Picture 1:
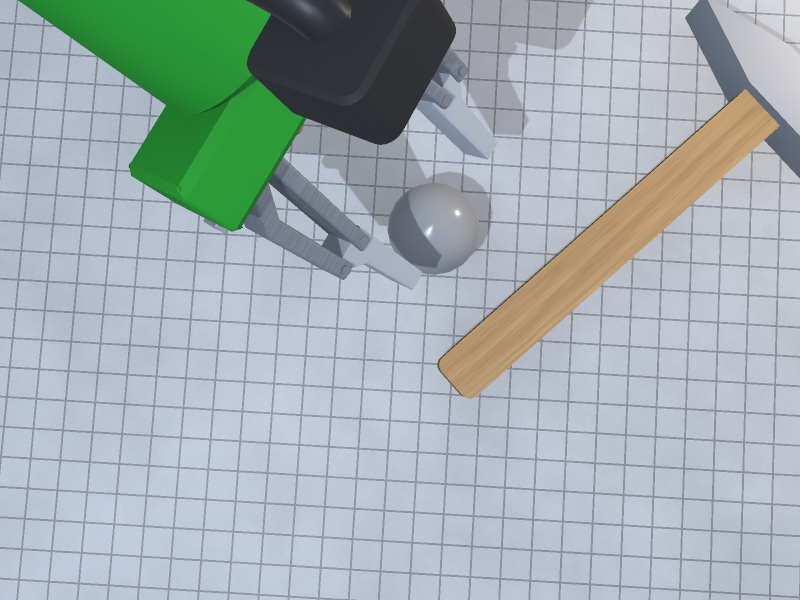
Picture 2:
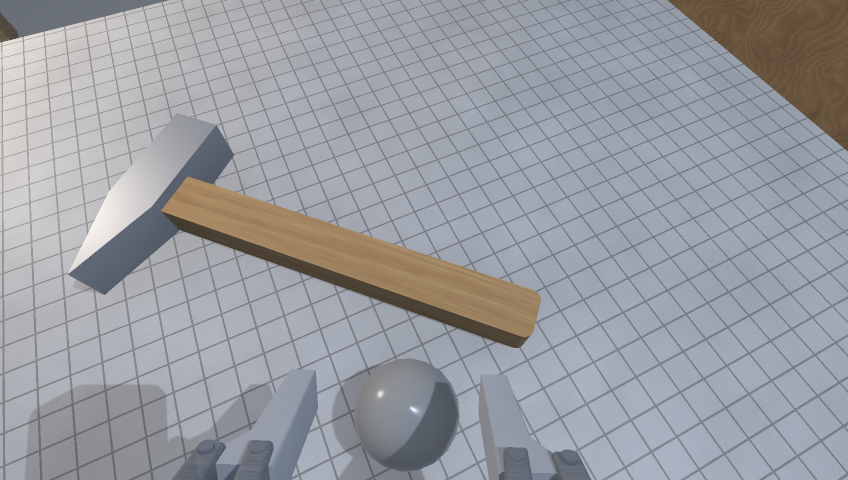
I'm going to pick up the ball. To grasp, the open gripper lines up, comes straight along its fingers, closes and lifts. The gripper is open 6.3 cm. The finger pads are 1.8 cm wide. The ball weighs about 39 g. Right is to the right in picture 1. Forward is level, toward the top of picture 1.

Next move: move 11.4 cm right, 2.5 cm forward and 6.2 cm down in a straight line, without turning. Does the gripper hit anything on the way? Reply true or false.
true
